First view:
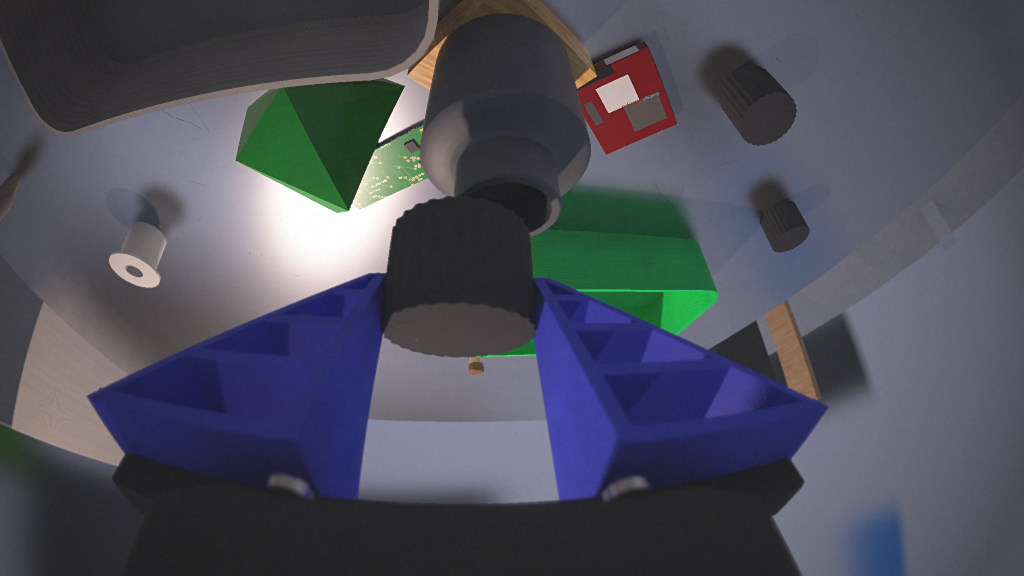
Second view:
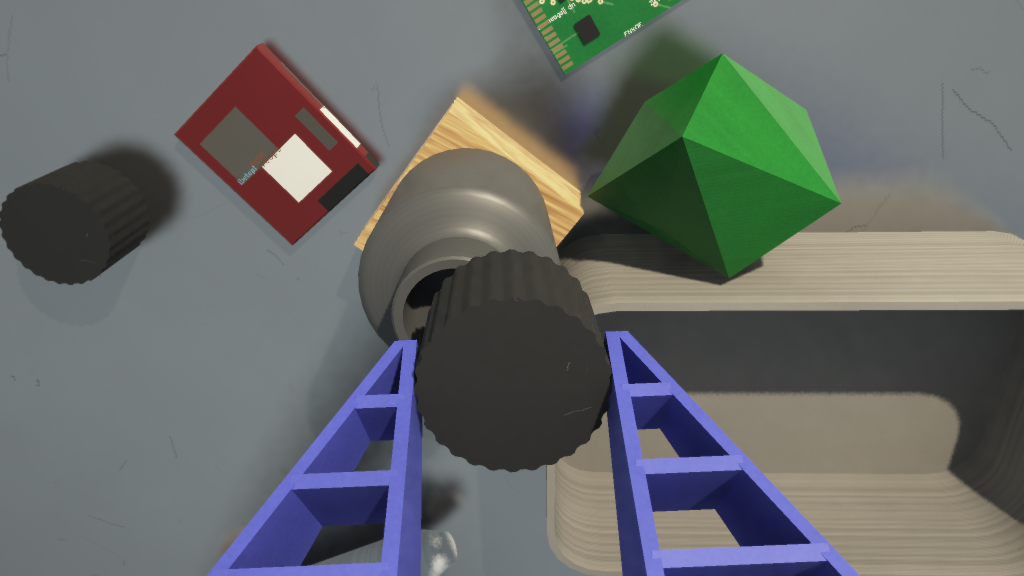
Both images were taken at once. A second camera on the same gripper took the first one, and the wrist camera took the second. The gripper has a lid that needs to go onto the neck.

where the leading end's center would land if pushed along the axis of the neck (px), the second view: (510, 311)
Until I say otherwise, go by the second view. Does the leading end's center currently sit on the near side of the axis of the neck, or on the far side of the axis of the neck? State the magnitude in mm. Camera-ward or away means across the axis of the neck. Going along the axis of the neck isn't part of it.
2.2 mm to the near side
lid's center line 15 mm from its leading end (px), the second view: (512, 362)
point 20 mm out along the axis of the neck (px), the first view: (510, 279)
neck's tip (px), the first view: (507, 212)
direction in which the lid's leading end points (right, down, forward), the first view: [-0.03, -0.89, 0.45]
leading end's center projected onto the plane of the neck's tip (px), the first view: (462, 212)
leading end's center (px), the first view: (460, 240)
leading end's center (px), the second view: (510, 328)
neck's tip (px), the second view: (456, 318)
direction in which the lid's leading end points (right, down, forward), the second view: [-0.02, -0.37, 0.93]
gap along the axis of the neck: 8.7 mm
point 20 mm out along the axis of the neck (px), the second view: (450, 360)
